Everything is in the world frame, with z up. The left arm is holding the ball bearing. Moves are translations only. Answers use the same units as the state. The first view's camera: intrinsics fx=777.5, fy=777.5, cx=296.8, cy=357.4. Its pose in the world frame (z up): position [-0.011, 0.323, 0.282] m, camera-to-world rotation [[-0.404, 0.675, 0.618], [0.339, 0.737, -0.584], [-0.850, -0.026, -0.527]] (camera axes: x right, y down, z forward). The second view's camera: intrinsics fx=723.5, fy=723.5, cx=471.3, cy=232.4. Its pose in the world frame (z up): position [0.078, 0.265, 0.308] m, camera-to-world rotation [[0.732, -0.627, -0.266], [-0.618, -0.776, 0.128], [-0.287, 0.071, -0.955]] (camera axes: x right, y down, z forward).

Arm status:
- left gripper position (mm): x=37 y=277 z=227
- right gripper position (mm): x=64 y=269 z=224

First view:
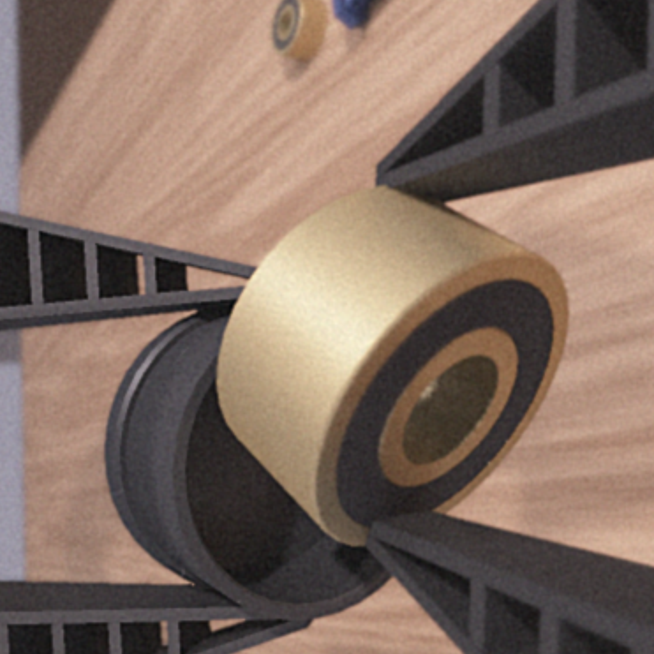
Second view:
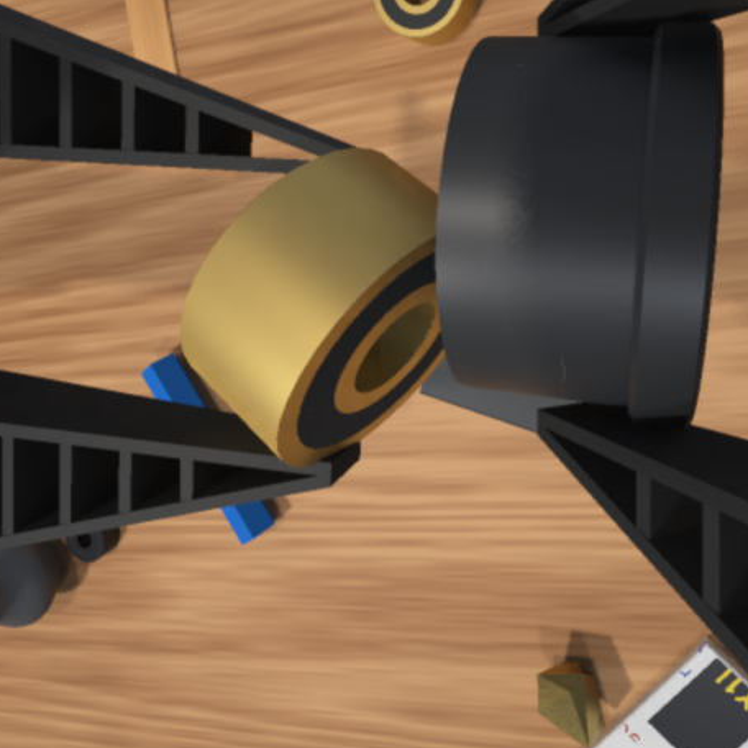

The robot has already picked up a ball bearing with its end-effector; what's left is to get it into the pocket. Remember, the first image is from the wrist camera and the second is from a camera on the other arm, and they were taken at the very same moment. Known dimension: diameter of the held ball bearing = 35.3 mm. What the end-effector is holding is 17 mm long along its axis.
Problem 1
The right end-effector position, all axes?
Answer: x=64 y=269 z=224
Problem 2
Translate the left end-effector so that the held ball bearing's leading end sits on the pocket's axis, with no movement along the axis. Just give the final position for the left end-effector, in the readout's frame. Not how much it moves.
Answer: x=48 y=289 z=224
